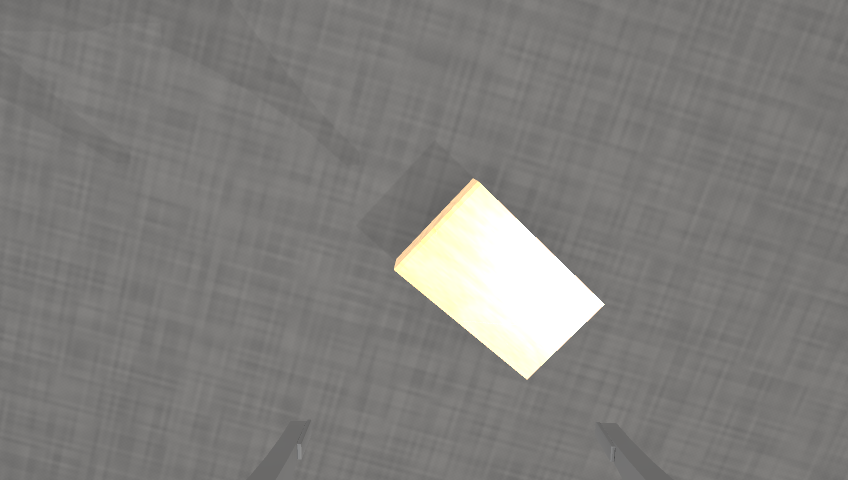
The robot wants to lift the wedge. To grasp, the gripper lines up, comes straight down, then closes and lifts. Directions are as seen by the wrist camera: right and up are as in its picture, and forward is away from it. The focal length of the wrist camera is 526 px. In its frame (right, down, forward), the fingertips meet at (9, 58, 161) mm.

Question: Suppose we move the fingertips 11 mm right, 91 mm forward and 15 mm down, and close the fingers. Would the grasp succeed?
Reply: No
